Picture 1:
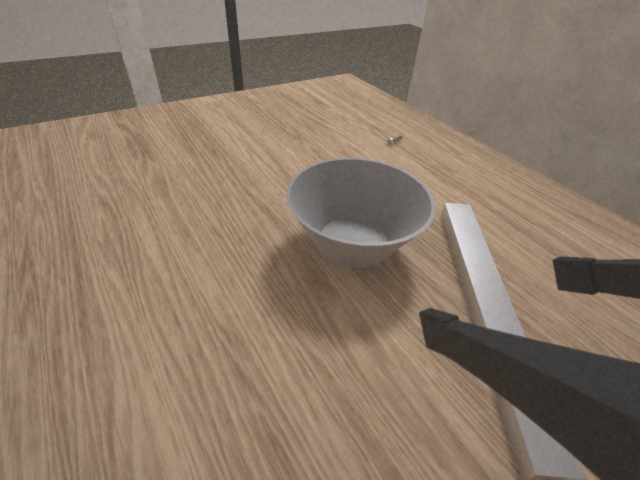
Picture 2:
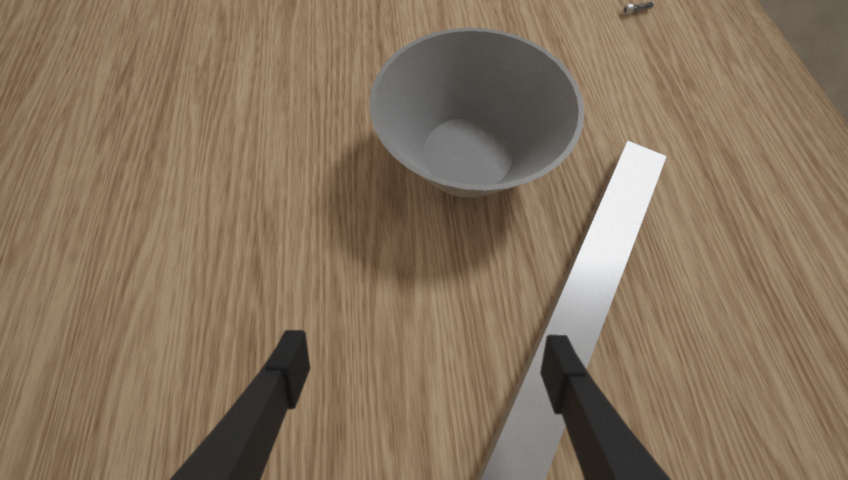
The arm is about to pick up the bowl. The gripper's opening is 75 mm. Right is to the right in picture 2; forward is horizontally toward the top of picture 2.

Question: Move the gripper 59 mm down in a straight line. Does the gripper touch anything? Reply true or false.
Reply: false
